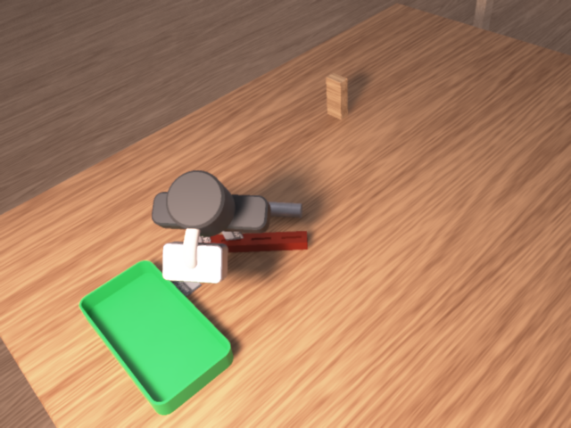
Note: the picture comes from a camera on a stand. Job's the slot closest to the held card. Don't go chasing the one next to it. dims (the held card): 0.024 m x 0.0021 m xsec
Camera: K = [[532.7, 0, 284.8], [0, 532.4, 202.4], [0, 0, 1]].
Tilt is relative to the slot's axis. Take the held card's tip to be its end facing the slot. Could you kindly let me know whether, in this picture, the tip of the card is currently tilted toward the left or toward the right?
The tip is tilted toward the right.
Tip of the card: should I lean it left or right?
Left.
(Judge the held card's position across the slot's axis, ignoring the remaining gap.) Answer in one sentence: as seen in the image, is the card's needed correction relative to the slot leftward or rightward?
Its needed correction is leftward.
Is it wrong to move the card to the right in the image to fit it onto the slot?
Yes
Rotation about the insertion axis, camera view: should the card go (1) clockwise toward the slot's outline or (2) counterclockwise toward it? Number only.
2
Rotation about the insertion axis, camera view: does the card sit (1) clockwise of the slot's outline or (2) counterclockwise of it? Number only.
1
